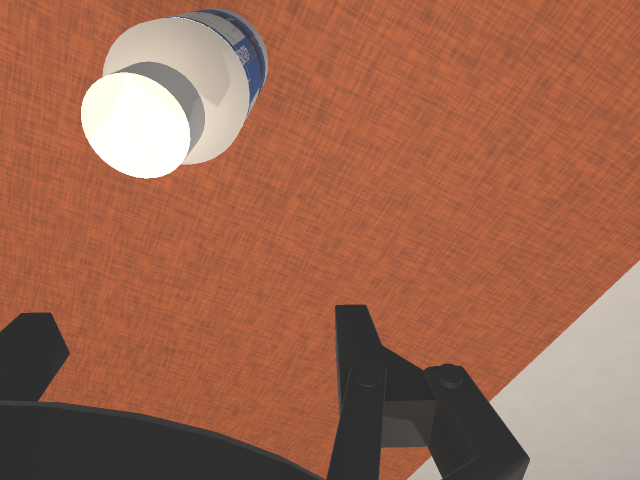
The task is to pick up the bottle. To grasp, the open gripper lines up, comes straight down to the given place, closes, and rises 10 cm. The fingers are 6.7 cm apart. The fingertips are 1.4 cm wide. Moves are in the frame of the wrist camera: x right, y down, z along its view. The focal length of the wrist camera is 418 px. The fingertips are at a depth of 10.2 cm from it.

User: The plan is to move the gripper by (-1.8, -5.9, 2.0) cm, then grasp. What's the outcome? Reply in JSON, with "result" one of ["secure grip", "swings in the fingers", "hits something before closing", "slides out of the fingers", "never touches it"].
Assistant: {"result": "secure grip"}
